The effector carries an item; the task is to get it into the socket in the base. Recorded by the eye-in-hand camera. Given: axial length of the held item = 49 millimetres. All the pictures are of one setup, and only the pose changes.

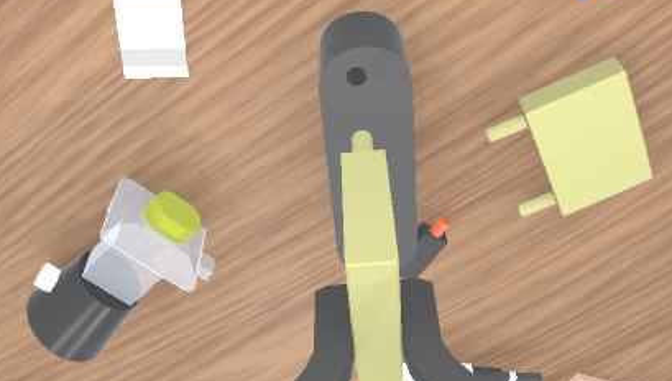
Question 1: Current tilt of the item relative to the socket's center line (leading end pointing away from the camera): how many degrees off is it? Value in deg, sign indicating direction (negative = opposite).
0

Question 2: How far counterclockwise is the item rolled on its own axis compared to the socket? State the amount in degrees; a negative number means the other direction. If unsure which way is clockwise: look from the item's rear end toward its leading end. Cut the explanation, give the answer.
0

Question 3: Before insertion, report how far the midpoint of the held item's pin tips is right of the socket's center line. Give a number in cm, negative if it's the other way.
0.00
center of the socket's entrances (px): (361, 131)
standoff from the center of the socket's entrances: 2.97 cm

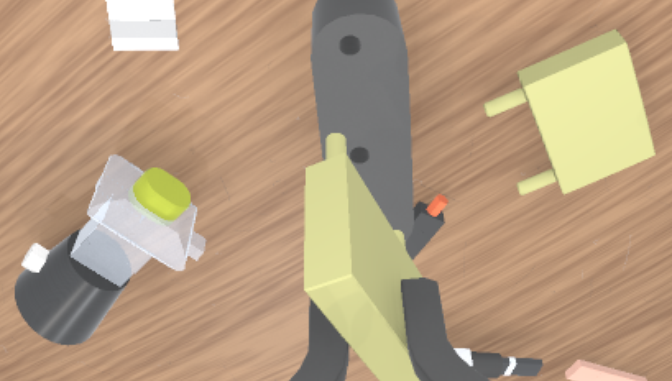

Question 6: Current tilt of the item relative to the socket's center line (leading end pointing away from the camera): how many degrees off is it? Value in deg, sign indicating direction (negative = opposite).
-3

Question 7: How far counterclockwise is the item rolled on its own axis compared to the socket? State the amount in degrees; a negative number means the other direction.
21

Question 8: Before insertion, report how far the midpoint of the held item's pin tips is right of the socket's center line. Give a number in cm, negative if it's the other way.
0.13
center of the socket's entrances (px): (355, 102)
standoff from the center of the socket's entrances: 2.89 cm

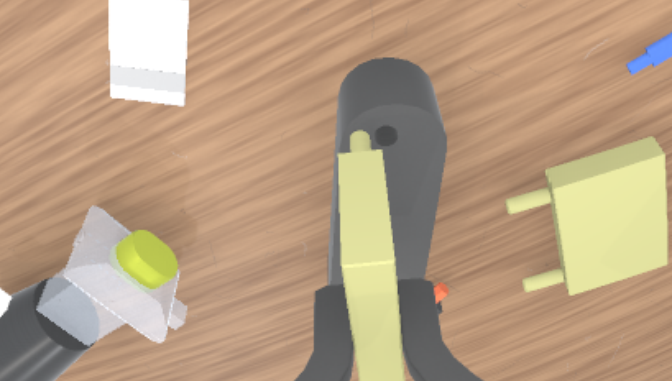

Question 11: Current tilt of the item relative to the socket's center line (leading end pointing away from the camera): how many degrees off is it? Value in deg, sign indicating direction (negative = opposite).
0

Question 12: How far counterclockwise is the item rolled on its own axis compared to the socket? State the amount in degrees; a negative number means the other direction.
10

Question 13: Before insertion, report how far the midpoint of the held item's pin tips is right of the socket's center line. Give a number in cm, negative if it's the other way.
-0.32
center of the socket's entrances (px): (379, 195)
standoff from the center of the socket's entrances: 0.01 cm

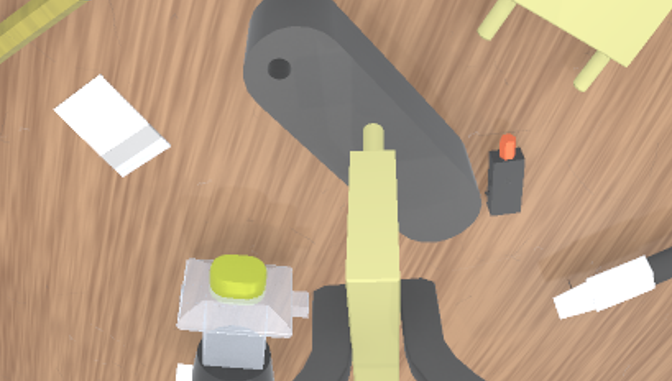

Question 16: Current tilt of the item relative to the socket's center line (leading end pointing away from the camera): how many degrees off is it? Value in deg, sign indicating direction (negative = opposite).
-4

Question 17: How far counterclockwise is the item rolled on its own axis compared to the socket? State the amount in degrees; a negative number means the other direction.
-36

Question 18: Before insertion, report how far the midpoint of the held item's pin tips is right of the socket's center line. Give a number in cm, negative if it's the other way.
1.01
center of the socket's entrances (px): (327, 115)
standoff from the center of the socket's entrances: 1.33 cm
